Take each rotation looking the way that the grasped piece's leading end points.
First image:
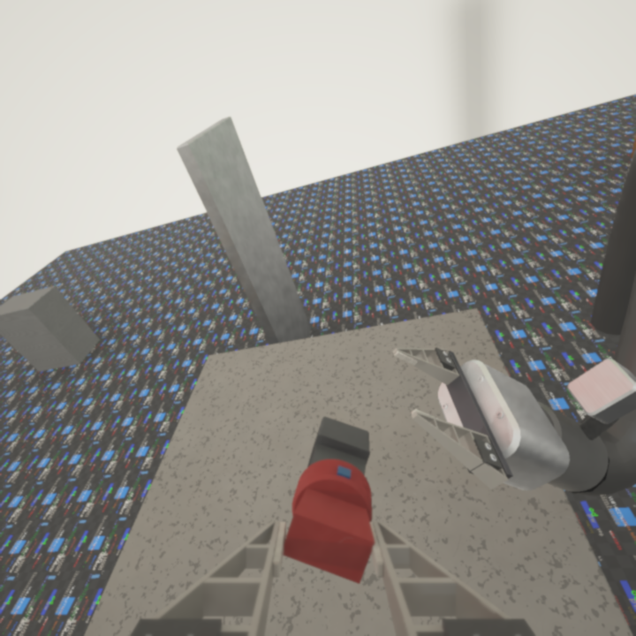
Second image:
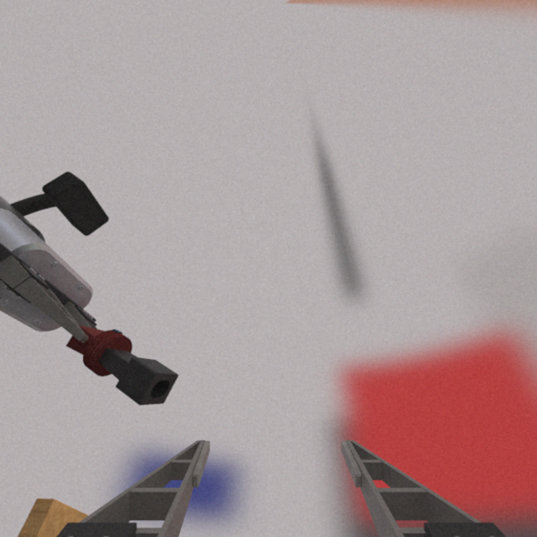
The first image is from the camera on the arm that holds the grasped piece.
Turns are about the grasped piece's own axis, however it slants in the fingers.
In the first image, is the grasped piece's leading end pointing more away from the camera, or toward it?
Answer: away
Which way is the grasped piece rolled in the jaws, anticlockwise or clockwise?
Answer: clockwise
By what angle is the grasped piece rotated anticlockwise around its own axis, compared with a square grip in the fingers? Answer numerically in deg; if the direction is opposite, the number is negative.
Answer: -17
